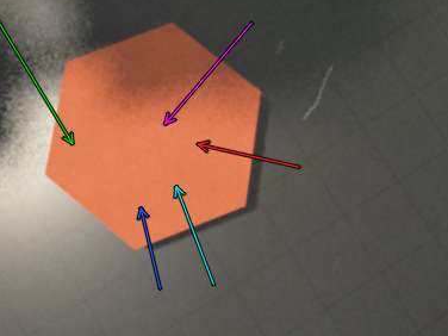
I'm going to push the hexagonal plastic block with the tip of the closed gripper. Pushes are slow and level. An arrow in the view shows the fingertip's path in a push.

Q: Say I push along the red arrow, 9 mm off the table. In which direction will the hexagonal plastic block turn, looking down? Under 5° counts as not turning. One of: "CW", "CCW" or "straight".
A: straight
